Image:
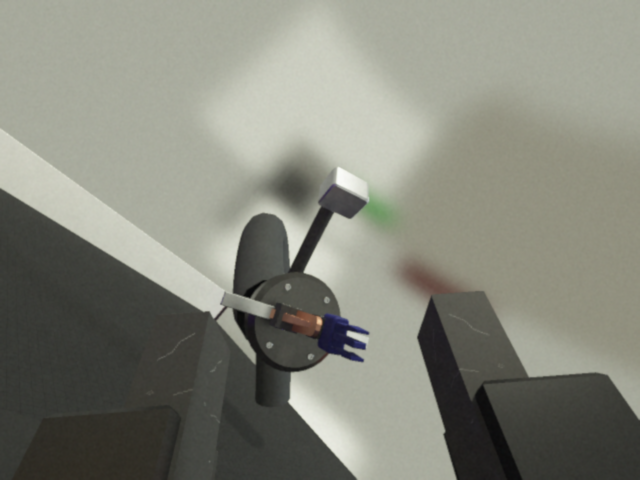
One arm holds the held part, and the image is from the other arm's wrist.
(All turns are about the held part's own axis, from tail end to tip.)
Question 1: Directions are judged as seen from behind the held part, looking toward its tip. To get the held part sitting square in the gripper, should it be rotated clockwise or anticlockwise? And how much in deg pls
5.3 degrees anticlockwise
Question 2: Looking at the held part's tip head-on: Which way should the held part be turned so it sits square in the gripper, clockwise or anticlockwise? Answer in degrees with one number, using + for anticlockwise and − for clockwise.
-5.3
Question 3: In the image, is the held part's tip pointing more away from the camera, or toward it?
Toward
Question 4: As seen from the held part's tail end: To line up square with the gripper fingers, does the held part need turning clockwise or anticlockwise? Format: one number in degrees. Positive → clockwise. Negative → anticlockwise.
-5.3
